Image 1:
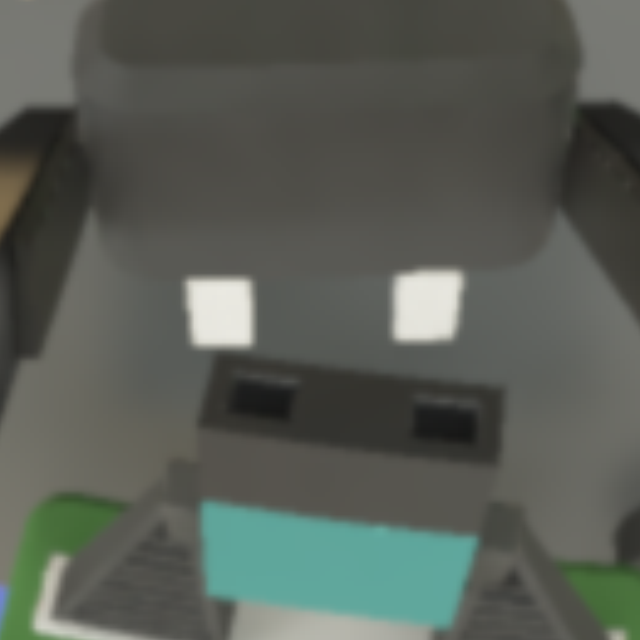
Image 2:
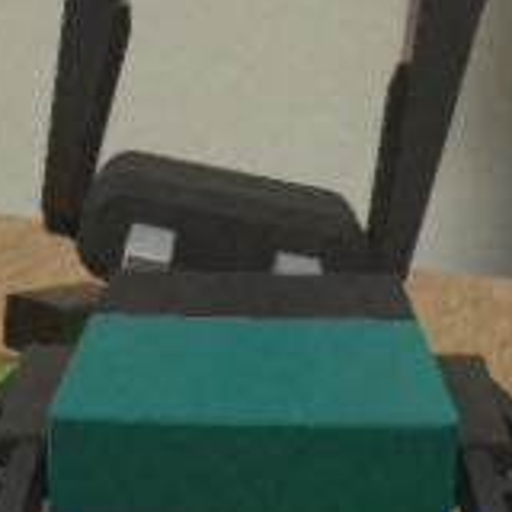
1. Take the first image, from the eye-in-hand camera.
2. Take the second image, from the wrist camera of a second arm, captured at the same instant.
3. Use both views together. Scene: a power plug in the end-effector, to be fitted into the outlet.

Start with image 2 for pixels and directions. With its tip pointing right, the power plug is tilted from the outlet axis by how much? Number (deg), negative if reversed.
2
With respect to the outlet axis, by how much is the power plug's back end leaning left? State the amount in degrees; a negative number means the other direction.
2
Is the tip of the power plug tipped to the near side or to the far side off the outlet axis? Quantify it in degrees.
near side, 1°
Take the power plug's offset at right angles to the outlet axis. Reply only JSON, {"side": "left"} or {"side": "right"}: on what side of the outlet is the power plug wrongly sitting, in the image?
{"side": "left"}
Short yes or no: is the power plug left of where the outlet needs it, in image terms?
Yes
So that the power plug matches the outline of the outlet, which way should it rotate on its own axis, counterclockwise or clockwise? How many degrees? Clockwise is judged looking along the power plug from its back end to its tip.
clockwise, 11°
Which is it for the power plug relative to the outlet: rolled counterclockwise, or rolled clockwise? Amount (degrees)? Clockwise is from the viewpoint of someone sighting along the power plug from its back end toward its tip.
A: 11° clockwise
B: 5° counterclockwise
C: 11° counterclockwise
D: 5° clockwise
C
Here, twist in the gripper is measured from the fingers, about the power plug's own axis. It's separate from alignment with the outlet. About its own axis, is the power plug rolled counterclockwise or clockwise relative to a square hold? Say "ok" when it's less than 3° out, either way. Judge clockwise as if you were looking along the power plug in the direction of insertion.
ok
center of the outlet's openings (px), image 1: (353, 409)
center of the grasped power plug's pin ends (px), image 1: (323, 331)
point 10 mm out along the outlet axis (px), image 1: (358, 365)
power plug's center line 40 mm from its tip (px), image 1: (327, 77)
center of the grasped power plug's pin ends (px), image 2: (223, 284)
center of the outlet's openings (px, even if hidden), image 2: (254, 316)
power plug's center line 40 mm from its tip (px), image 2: (223, 225)
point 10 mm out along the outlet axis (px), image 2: (255, 295)
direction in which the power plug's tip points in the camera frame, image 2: [0.05, 0.06, -1.00]
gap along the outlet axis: 15.8 mm
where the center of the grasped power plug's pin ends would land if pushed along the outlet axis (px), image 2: (220, 316)
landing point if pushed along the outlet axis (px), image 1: (318, 403)
